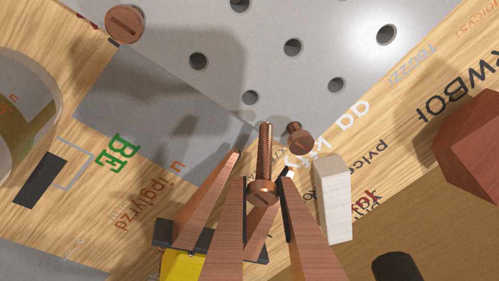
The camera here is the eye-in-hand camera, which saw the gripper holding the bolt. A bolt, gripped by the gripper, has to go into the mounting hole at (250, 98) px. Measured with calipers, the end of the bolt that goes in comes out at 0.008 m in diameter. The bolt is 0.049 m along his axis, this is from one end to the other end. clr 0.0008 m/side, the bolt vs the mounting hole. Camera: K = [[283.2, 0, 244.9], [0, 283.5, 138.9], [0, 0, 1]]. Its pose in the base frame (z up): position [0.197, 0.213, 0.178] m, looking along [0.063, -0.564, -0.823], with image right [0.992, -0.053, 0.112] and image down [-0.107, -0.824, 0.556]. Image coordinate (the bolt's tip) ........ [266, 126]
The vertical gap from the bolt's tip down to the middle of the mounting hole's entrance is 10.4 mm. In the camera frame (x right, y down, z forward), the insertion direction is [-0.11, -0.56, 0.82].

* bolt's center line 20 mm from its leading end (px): [264, 152]
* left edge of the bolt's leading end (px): [259, 127]
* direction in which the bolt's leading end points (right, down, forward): [0.09, -0.71, 0.70]
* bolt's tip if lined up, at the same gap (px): [252, 107]
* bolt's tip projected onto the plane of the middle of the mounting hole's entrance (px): [263, 117]
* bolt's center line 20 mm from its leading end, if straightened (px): [273, 146]
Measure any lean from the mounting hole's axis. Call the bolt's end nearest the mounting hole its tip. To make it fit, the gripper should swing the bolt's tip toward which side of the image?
Left
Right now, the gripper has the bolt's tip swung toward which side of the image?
Right
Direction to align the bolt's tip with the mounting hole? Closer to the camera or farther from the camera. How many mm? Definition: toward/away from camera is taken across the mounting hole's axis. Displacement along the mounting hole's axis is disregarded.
14.8 mm closer
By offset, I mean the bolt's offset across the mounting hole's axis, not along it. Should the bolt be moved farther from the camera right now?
No
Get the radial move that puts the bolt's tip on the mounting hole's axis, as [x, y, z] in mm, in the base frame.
[-7.4, 13.5, 0.0]
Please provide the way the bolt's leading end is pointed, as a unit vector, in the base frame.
[0.21, 0.19, -0.96]
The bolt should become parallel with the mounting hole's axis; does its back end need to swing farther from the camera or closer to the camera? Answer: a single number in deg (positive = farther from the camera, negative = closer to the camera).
-8
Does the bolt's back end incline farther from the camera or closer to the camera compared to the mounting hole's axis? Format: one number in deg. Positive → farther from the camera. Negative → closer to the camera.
+8
